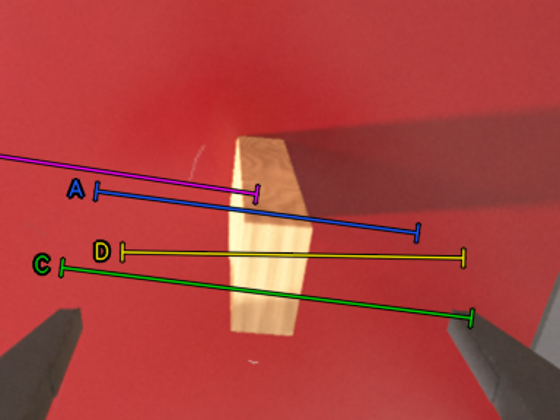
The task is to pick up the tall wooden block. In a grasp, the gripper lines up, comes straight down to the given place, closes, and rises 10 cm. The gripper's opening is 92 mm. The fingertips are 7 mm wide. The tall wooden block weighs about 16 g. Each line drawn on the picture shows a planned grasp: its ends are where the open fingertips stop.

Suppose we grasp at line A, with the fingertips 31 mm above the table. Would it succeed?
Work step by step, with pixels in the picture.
Open fingertips: (96, 191) and (417, 233)
Way in: clear.
The fingers overlap it by 31 mm from their tips.
Width at the pads: 14 mm
Once gripped, the pads press on it head-on.
Weight: about 16 g
Center of mass: (261, 221), 2 mm horizontally from the middle of where it's gripped
The pads can hold that.
Answer: Yes
